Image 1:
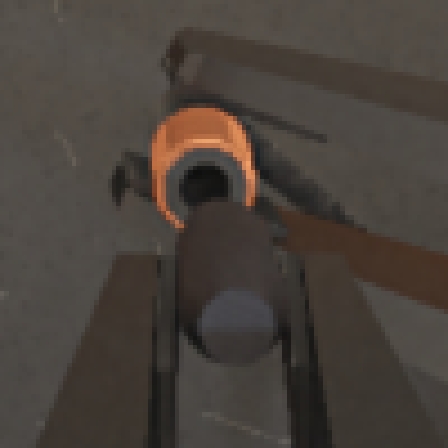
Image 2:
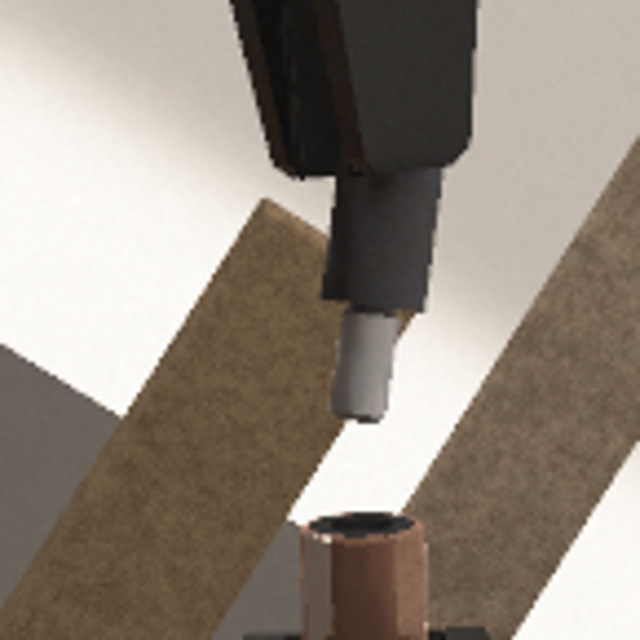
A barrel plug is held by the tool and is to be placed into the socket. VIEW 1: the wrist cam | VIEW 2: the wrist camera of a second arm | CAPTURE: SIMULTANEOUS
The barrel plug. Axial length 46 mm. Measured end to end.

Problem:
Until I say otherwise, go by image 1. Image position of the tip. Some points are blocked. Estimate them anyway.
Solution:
[220, 227]
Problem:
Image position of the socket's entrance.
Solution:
[205, 188]
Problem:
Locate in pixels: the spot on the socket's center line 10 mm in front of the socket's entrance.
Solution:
[210, 220]
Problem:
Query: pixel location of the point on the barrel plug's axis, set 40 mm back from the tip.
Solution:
[234, 312]
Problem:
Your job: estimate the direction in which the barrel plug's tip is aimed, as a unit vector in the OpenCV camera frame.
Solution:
[0.00, 0.05, 1.00]
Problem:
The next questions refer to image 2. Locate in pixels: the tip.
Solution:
[356, 421]
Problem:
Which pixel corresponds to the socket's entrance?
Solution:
[362, 524]
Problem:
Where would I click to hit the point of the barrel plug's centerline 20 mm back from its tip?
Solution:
[384, 212]
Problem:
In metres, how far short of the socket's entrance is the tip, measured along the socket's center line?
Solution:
0.010 m
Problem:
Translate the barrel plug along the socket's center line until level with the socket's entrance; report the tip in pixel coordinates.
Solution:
[359, 528]
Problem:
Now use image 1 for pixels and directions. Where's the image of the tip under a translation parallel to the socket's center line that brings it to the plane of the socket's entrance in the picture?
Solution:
[214, 193]
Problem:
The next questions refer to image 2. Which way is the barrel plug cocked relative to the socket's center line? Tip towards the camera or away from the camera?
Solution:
towards
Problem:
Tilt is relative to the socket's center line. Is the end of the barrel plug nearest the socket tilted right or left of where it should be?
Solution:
left
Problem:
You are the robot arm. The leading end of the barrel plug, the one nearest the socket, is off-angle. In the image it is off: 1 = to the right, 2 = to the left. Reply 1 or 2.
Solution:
2
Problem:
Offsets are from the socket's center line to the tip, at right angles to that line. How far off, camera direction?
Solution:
1 mm too close to the camera.
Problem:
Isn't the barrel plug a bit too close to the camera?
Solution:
Yes
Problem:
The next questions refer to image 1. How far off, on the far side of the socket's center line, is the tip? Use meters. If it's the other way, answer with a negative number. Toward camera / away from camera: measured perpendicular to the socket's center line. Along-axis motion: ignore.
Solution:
0.001
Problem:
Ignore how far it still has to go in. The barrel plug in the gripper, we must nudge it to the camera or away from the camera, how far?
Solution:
To the camera, 1 mm.
